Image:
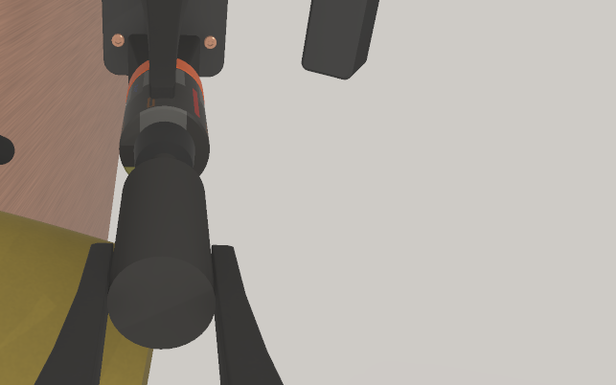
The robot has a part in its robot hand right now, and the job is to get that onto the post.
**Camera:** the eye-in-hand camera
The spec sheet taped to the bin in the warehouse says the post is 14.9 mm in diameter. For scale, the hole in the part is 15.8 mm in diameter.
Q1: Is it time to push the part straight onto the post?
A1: Yes. It's lined up and straight, so guide it straight on.
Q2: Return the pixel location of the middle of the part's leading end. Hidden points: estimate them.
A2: (163, 195)
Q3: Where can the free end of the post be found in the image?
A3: (163, 181)
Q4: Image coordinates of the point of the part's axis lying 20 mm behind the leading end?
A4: (162, 238)
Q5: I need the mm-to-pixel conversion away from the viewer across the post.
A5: 4.2
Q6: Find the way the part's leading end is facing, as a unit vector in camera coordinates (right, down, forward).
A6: [-0.01, -0.46, 0.89]
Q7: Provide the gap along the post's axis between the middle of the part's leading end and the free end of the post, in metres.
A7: 0.008
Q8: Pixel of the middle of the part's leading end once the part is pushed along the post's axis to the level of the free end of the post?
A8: (163, 182)
